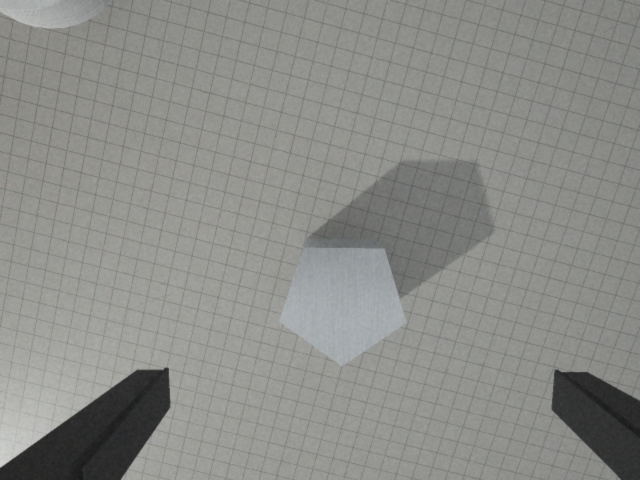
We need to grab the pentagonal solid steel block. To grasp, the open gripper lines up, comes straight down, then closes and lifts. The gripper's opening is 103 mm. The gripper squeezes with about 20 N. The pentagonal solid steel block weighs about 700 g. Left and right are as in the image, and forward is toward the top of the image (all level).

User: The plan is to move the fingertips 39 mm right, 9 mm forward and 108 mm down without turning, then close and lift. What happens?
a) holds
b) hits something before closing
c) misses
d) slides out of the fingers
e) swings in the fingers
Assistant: b

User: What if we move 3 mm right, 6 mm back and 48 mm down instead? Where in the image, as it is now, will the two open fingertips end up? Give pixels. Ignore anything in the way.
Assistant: (224, 341) and (491, 342)

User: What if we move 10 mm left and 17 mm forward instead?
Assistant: (129, 328) and (518, 330)

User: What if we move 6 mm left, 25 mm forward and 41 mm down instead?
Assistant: (190, 265) and (478, 266)

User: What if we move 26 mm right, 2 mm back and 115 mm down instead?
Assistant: (294, 289) and (485, 290)

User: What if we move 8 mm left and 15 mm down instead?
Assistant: (160, 364) and (499, 366)
